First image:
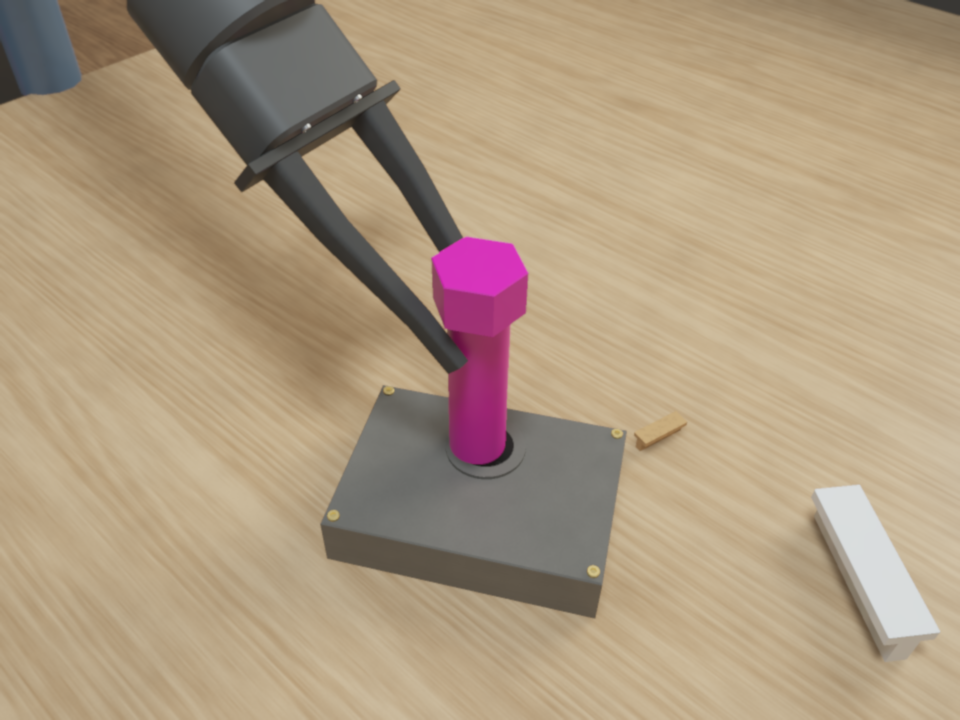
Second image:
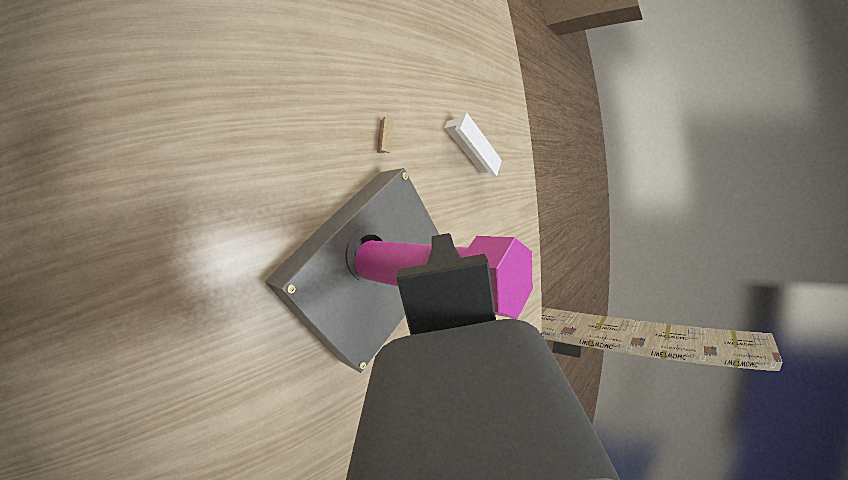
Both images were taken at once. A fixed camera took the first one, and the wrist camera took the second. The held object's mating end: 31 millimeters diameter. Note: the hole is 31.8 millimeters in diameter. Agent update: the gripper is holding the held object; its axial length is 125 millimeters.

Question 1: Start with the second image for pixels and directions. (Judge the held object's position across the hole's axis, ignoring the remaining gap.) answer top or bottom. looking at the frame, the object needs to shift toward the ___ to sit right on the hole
top
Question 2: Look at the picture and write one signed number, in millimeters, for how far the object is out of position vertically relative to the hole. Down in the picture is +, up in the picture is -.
+4.7 mm
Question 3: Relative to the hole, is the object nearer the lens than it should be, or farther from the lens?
Nearer
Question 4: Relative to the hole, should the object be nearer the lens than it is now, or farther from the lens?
Farther
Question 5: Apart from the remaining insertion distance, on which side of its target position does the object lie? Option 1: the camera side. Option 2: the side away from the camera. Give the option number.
1
